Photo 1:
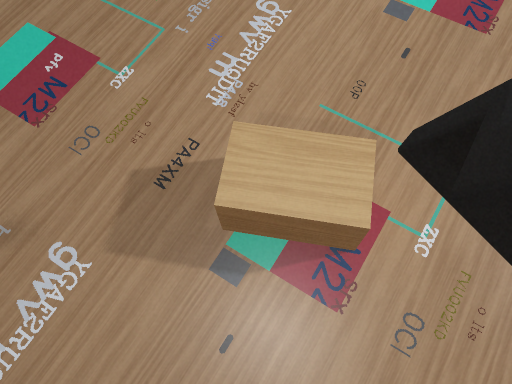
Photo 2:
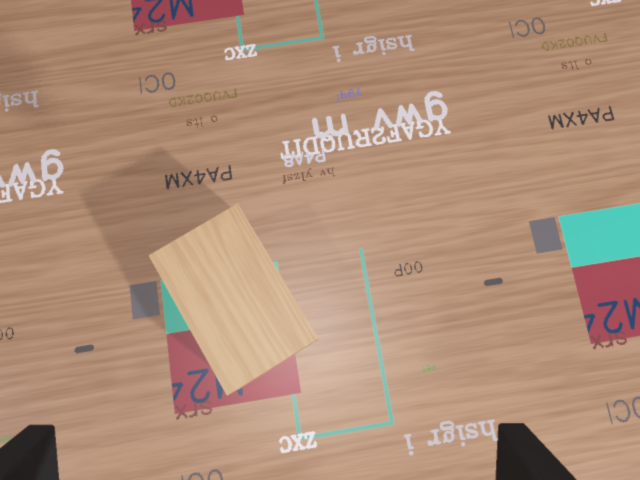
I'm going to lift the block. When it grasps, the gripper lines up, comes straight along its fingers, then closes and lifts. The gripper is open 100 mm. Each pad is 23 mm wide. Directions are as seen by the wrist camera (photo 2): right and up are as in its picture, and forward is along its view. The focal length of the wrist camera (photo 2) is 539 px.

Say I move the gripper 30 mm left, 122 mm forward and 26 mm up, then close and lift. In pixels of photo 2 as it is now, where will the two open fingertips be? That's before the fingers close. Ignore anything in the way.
(122, 298) and (341, 297)

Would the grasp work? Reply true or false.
true

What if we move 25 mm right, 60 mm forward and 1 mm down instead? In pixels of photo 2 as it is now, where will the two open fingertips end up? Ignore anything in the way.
(216, 399) and (510, 398)
